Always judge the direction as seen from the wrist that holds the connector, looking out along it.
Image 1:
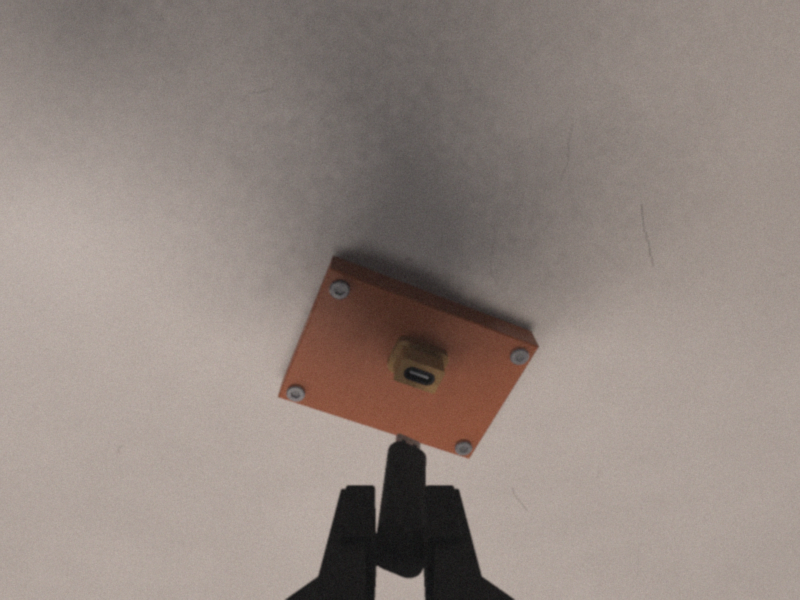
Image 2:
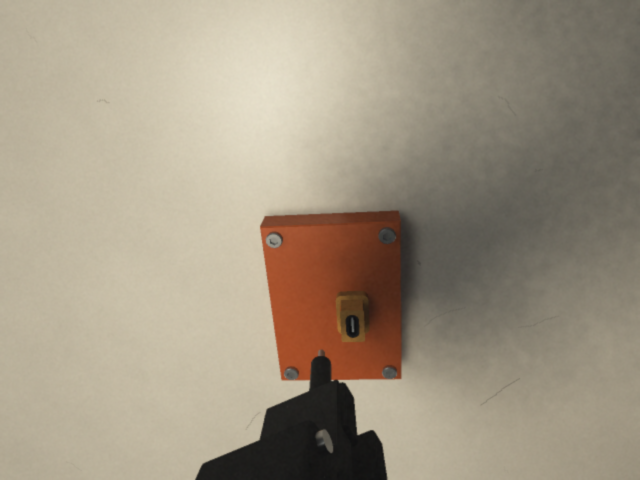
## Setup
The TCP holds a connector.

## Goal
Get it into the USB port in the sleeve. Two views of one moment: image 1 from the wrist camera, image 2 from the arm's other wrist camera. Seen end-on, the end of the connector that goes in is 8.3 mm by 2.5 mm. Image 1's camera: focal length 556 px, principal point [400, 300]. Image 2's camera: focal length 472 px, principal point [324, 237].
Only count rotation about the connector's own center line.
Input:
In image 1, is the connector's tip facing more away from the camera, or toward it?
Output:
away

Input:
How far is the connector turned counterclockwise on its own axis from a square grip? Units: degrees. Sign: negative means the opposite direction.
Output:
-25
